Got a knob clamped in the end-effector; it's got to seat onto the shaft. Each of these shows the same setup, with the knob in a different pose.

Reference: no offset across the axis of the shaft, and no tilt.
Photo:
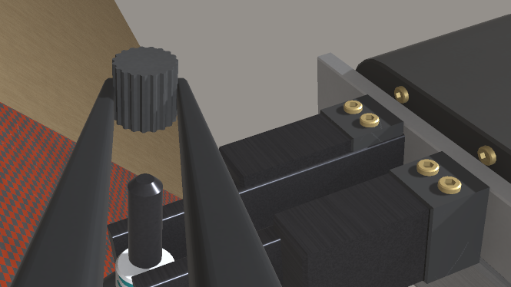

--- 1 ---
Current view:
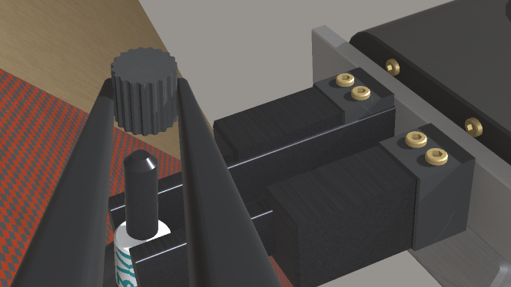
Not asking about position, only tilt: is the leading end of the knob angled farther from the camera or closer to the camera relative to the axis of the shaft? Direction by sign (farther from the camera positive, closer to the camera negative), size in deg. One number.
4
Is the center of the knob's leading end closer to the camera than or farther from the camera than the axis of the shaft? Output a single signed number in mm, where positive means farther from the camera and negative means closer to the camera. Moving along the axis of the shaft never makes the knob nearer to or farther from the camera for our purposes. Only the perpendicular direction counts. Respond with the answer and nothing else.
-5.9
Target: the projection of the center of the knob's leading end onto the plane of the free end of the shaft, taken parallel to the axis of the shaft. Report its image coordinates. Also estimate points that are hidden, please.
x=147, y=170
